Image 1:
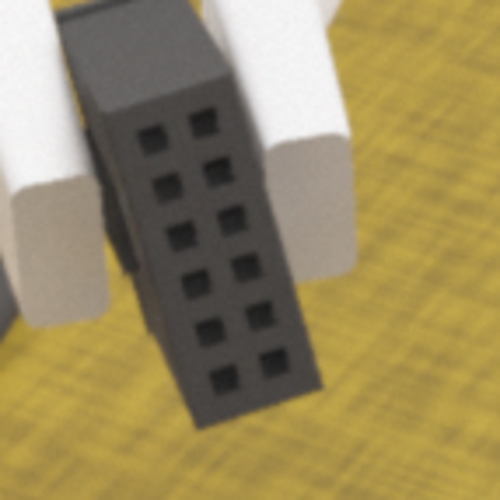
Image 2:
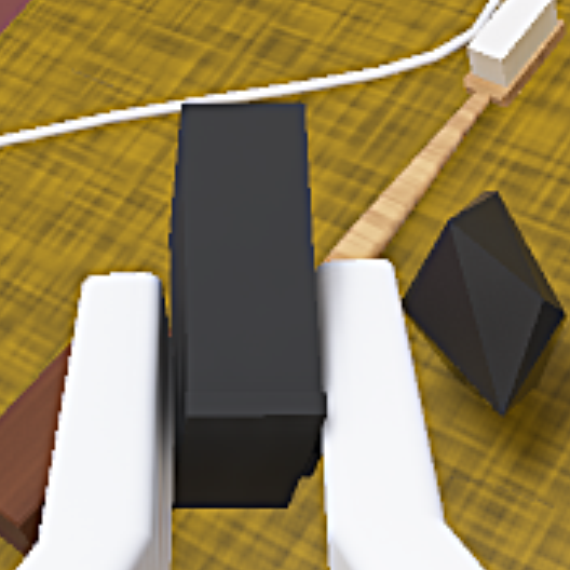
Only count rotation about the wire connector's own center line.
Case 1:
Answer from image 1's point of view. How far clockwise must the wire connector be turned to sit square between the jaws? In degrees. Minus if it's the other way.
8
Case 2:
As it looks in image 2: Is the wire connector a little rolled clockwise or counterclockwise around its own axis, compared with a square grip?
clockwise
